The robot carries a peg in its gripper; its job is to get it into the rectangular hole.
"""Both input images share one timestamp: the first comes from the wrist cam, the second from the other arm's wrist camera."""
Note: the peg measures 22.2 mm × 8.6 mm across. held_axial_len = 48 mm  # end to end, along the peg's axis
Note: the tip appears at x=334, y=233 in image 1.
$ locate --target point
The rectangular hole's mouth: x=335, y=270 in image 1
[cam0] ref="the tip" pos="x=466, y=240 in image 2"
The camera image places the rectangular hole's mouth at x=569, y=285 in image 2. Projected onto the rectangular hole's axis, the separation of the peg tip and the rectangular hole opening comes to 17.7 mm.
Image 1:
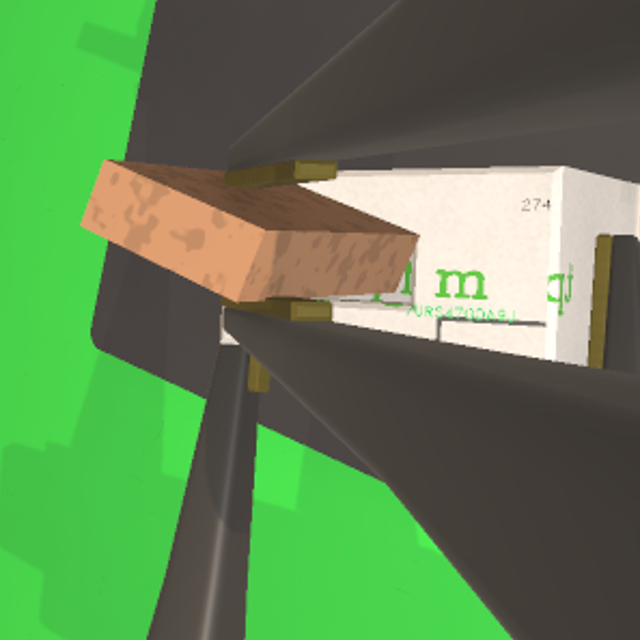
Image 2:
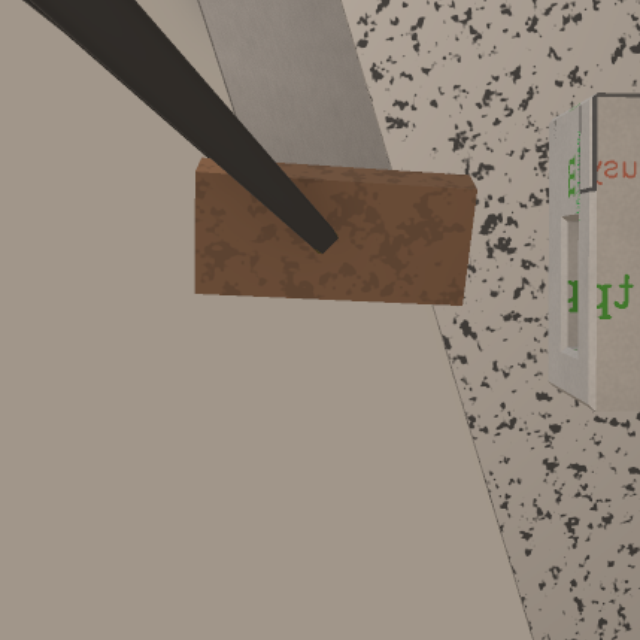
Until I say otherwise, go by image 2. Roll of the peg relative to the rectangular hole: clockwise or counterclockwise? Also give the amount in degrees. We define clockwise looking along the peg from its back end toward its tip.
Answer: 22° clockwise
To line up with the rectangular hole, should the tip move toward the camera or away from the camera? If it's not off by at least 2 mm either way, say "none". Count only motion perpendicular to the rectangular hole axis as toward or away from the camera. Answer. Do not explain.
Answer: toward
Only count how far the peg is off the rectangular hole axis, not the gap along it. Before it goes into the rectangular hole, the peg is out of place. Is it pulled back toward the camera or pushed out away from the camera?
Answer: Pushed out
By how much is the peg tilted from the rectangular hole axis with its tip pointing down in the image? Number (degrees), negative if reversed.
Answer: 3
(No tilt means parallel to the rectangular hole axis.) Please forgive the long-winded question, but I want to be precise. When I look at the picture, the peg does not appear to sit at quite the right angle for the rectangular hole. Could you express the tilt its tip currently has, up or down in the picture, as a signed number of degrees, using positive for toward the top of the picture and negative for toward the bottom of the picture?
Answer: -3°
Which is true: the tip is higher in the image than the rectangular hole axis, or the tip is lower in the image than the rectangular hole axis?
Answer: higher
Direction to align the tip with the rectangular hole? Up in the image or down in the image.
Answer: down
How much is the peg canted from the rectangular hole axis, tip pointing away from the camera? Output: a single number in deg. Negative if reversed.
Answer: 2
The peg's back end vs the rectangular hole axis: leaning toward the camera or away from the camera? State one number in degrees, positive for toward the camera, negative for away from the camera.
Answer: 2
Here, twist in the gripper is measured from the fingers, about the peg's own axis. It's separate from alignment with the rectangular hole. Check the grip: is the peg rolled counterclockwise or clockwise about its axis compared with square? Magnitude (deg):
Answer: 22° clockwise
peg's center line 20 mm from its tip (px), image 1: x=273, y=231
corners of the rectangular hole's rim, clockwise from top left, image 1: x=269, y=239, x=410, y=242, x=407, y=304, x=267, y=297
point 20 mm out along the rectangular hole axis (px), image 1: x=273, y=267
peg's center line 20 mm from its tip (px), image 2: x=356, y=234
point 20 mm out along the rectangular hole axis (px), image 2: x=457, y=285
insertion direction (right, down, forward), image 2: [0.99, 0.00, 0.10]
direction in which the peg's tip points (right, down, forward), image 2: [0.99, 0.05, 0.13]
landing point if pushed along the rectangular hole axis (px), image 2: x=561, y=240
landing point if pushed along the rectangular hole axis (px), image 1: x=387, y=238
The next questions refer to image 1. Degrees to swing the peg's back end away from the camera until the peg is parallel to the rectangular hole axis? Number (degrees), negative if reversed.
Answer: 3
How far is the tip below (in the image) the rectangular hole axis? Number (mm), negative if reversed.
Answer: -6
